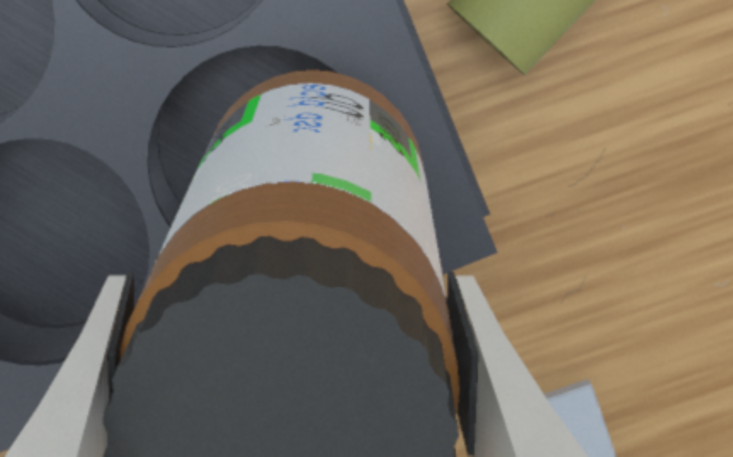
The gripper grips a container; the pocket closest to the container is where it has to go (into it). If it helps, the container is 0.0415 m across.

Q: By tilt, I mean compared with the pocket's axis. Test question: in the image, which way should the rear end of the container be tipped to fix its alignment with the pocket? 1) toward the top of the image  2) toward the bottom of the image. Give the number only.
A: 1
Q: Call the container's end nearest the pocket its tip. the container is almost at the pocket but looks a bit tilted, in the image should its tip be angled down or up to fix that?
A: its tip should be angled down.
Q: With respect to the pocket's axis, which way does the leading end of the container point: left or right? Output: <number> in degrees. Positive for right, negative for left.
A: 4.2
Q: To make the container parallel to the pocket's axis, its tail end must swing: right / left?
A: Right
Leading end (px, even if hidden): x=314, y=174
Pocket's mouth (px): x=262, y=160
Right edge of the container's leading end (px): x=412, y=176
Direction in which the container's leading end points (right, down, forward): [0.07, -0.11, 0.99]
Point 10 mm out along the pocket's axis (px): x=262, y=171
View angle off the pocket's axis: 12.1°
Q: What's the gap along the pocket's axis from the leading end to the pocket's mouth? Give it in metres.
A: Hard to tell from nearly end-on: about 0.0000 to 0.0170 m. A look from the side would help.
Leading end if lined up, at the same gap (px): x=262, y=173
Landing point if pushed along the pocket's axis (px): x=312, y=160
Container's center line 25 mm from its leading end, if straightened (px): x=319, y=206
